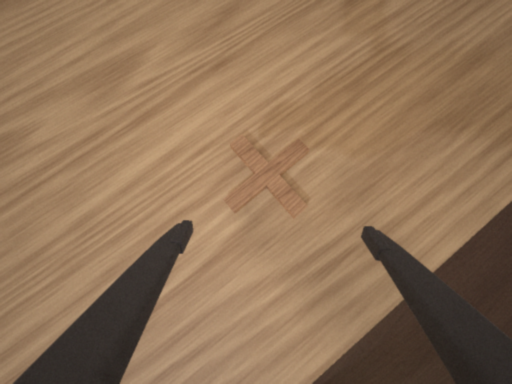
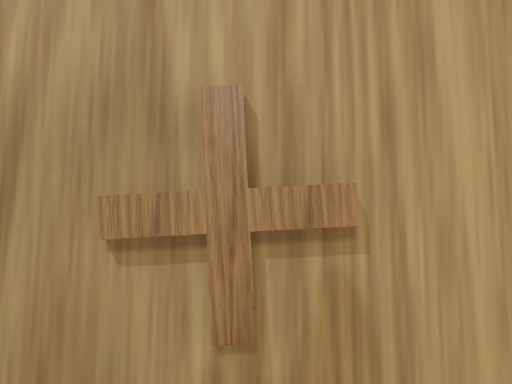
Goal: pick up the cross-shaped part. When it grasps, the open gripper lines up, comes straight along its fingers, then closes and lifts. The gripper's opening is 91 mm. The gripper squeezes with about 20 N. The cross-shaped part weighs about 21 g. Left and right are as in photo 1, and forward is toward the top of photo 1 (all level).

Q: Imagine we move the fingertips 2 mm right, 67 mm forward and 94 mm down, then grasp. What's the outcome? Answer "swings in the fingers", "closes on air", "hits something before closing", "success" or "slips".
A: success

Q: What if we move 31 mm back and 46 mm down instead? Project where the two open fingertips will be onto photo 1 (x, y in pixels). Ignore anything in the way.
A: [208, 274] and [336, 279]

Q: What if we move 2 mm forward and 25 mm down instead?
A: [204, 225] and [343, 230]

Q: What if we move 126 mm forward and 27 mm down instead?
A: [213, 69] and [327, 72]

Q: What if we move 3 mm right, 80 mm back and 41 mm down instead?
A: [207, 356] and [350, 362]

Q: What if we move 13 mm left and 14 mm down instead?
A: [179, 227] and [329, 232]

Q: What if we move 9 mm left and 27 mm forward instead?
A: [180, 178] and [339, 183]

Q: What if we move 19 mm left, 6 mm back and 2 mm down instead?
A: [158, 237] and [326, 242]

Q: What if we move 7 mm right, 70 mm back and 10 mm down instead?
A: [203, 365] and [381, 372]
